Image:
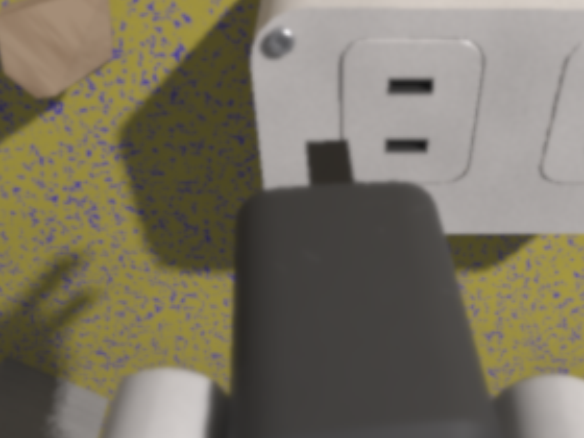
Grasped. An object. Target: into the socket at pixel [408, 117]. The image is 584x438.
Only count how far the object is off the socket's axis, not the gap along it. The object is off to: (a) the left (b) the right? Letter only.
a

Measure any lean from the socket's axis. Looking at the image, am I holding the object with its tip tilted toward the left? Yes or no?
Yes

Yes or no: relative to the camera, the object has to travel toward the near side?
No

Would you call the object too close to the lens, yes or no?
Yes
